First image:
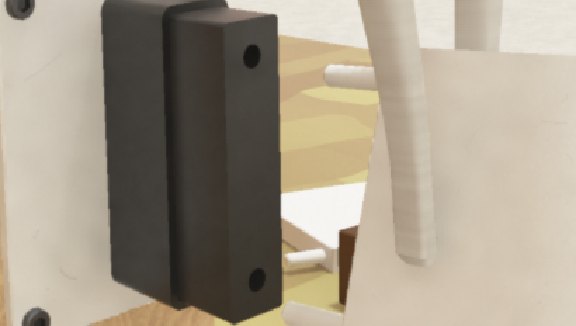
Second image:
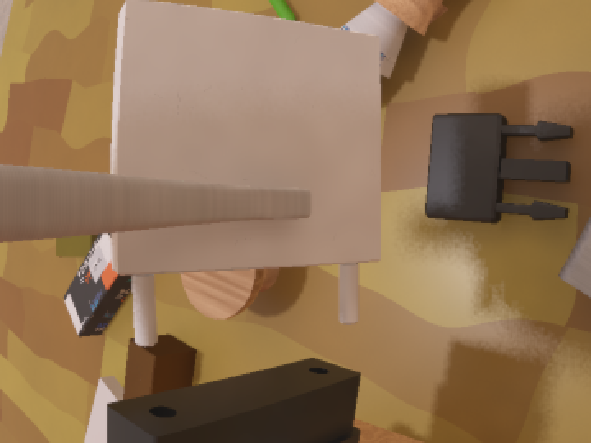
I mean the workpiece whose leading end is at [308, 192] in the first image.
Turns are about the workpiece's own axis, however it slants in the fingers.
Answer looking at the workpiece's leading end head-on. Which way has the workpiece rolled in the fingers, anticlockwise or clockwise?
anticlockwise
